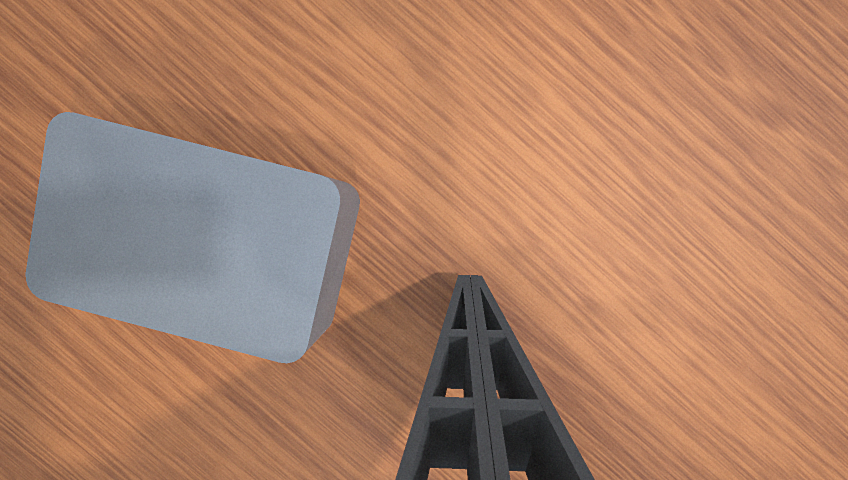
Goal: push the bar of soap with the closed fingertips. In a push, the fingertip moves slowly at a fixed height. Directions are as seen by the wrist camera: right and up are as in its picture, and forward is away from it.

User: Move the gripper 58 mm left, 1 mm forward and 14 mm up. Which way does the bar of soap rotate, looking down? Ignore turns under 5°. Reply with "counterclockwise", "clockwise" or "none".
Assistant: none

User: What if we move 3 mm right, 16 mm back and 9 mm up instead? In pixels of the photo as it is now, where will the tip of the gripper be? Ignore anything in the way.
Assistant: (487, 271)

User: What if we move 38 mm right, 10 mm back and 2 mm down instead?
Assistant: (600, 307)

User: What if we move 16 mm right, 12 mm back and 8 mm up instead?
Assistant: (528, 276)
